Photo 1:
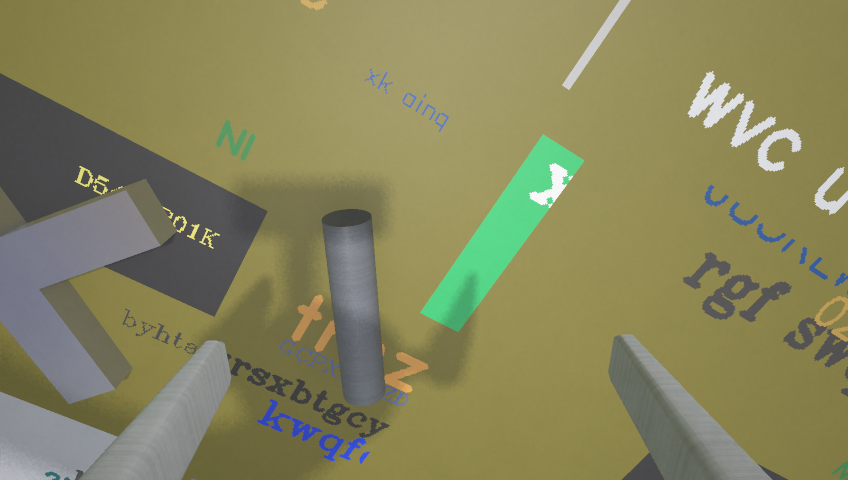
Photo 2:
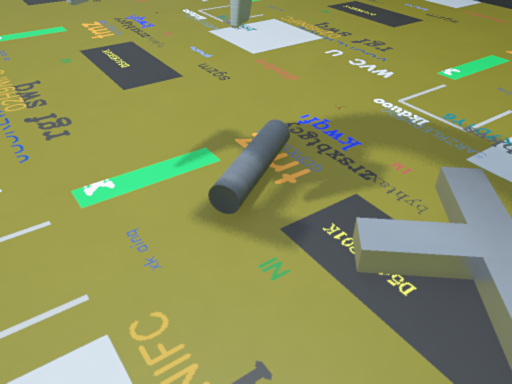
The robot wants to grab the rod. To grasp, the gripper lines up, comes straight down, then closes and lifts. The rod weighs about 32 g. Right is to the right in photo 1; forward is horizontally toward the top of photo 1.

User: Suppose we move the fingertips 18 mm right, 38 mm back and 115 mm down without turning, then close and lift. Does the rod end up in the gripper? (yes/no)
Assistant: no

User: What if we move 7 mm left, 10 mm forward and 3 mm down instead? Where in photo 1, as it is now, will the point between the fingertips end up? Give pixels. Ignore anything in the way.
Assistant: (388, 312)

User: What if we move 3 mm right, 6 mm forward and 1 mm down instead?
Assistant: (432, 331)
